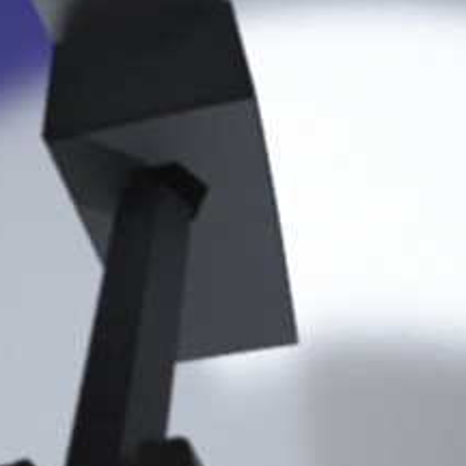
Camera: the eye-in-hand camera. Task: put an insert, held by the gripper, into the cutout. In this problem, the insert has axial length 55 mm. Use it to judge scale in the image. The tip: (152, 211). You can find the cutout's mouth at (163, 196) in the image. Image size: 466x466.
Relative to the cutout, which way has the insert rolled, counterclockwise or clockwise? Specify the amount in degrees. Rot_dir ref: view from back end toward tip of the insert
Counterclockwise, 4 degrees

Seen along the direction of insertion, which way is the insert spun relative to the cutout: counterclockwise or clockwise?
It's spun counterclockwise.

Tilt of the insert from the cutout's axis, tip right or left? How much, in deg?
Right, 8 degrees

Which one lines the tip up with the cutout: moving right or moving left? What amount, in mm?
Right, 1.7 mm

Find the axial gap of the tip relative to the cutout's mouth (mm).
2.6 mm

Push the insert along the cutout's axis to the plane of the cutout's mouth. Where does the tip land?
(151, 198)
